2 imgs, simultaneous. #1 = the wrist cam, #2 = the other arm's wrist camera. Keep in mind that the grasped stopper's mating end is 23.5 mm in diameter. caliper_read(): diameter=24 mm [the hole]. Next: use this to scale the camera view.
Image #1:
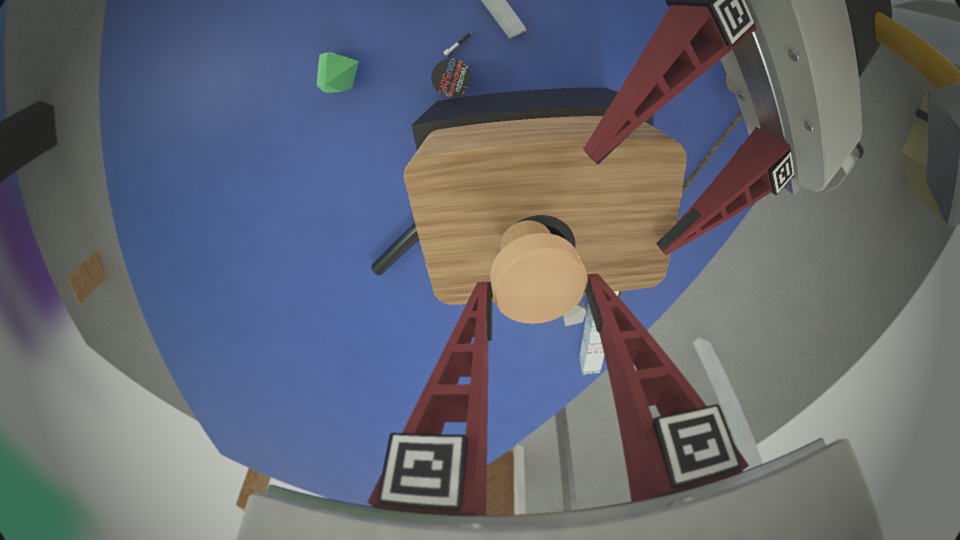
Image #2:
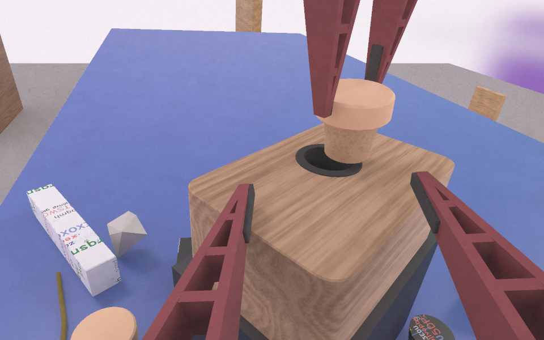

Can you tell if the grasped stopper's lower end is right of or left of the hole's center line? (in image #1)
Left
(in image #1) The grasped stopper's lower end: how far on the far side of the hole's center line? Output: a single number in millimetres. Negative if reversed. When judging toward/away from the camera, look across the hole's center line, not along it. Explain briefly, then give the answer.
Image #1: leading end at (526, 243), hole at (539, 249)
Image #2: leading end at (347, 151), hole at (328, 158)
Let g be the gap along the axis, d the offset away from image #1's camera, and s the offset to the right in image #1
s ≈ -4.9 mm
In image #1 it looks -3.2 mm out along the axis: 0.56 g + 0.83 d + 0.03 s = -3.2
In image #2 it looks 4.5 mm out along the axis: 0.89 g + 0.18 d - 0.41 s = 4.5
Solving: g = 4.1 mm, d = -6.4 mm
Final answer: -6.4
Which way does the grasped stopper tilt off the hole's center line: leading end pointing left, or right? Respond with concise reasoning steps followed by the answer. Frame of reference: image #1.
Leading end at (526, 243)
20 mm back along its center line: (536, 273)
If it were straight, that would be at (530, 273)
The difference has a component of 5.6 px right
At about 2.78 px/mm, that's 5.6 / 2.78 = 2.0 mm
Its tail end leans asin(2.0 / 20) = 6° that way, so its leading end points left
Final answer: Left
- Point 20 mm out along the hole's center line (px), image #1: (544, 278)
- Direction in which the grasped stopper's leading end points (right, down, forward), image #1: [-0.07, -0.59, 0.80]
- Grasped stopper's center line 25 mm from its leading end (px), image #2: (353, 101)
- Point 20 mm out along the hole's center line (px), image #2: (335, 118)
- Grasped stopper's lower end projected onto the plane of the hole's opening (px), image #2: (345, 158)
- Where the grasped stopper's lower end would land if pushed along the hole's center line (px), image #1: (525, 238)
